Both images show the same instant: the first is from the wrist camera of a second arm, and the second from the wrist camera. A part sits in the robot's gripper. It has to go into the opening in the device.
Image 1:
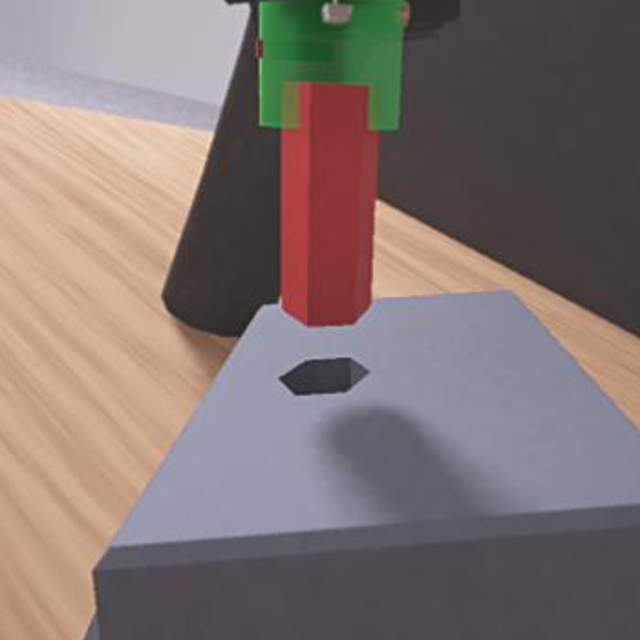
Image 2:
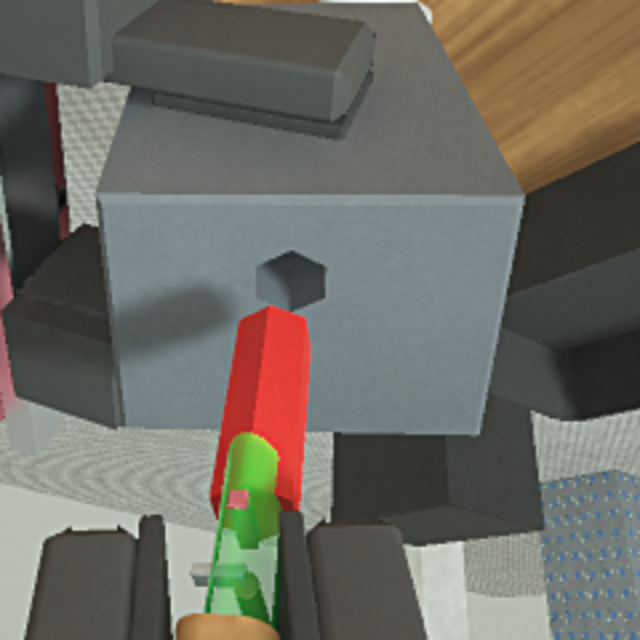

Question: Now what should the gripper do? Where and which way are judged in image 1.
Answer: Swing the part's back end 5 deg to the left and 7 deg away from the viewer, pivoting on its leading end. Roll it 9 deg clockwise, as seen from its back end. Move the part 1 mm to the left and 2 mm away from the viewer. Then guide it straight in.
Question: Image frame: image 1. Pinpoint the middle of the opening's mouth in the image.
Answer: [324, 375]
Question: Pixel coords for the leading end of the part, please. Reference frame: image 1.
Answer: [327, 309]
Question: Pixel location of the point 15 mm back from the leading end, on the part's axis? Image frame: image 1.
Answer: [331, 111]
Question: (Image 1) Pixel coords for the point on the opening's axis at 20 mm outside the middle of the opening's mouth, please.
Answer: [307, 124]
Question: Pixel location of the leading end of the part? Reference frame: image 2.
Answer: [275, 331]
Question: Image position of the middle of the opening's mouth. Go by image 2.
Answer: [290, 282]
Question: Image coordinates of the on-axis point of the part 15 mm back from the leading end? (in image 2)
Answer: [257, 487]
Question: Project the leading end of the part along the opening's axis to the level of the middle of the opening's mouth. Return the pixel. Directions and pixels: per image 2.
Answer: [274, 288]
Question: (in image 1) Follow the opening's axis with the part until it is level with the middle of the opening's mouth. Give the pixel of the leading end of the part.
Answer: [332, 383]
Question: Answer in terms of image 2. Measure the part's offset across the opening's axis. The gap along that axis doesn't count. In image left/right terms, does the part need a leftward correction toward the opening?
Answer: No
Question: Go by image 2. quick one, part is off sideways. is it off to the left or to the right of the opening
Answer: to the left
